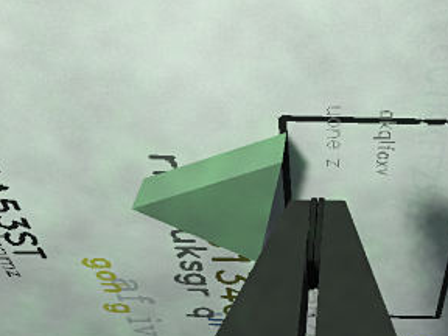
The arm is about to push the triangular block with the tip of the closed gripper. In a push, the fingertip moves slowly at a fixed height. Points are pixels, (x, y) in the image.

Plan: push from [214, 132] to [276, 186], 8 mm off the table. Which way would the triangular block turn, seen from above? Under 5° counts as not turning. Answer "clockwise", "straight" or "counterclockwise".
clockwise
